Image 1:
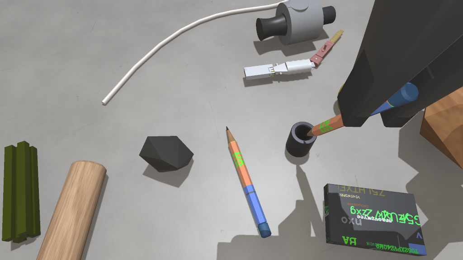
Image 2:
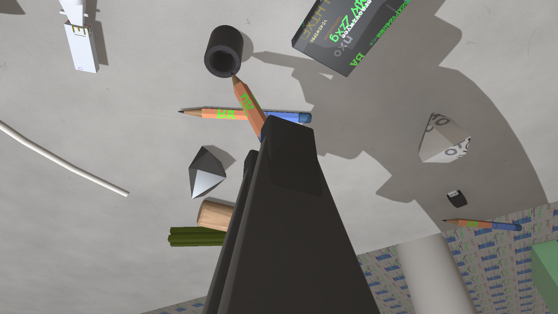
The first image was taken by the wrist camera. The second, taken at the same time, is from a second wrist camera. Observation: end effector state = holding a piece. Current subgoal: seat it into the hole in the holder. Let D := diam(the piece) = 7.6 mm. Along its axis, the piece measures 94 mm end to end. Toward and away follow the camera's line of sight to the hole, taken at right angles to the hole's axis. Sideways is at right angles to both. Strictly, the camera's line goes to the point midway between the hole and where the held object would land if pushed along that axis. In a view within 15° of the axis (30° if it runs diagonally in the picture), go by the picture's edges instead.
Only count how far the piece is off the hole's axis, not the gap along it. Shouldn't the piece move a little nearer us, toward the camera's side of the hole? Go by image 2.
Yes
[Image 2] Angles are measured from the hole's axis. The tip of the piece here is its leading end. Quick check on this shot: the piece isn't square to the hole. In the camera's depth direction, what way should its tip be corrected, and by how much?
Toward the camera, 8°
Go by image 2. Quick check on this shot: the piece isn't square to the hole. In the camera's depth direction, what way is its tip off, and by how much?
Away from the camera, 8°
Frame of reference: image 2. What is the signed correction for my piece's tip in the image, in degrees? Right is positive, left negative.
19°
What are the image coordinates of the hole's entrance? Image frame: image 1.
(304, 132)
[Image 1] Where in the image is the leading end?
(305, 135)
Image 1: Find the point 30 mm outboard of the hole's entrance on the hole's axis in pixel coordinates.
(314, 110)
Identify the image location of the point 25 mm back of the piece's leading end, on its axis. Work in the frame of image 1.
(322, 128)
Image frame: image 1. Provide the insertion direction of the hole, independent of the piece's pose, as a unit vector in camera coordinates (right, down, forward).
[0.02, 0.50, 0.87]
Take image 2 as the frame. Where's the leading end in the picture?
(231, 72)
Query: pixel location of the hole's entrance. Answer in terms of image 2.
(222, 62)
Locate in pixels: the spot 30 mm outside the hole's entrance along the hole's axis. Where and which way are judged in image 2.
(215, 94)
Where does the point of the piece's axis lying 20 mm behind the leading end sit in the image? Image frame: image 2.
(242, 91)
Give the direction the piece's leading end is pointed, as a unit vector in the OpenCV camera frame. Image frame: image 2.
[-0.36, -0.65, 0.67]
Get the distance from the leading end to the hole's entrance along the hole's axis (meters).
0.0056
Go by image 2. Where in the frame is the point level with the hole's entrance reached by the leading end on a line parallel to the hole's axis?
(232, 67)
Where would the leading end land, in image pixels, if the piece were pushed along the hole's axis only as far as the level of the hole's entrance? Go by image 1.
(304, 139)
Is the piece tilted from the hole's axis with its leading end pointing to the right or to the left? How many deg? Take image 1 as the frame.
17° left
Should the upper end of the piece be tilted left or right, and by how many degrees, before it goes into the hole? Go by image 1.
Left, 17 degrees
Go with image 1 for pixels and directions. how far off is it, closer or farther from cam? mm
closer, 5.5 mm
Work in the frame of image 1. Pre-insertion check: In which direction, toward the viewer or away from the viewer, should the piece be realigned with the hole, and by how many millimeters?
Away from the viewer, 5.5 mm
